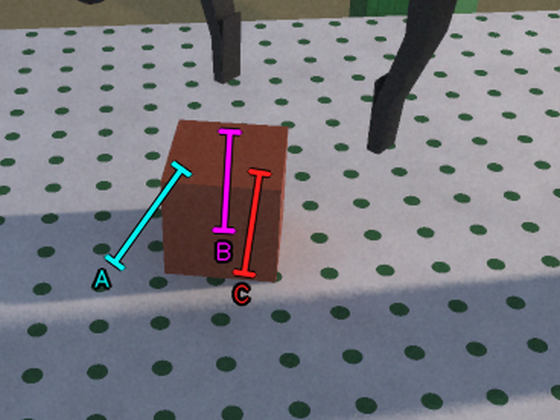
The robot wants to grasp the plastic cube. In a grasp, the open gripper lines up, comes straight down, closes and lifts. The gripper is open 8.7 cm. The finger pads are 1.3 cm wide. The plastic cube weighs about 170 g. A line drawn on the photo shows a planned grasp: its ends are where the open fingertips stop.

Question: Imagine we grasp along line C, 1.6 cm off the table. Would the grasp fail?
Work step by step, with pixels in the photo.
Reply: Open fingertips: [244, 273] and [259, 172]
Way in: clear.
The fingers overlap it by 4.1 cm from their tips.
Width at the pads: 5.7 cm
Once gripped, the pads press on it head-on.
Weight: about 170 g
Center of mass: [226, 199], 1.4 cm horizontally from the middle of where it's gripped
The pads can hold that.
Answer: No.
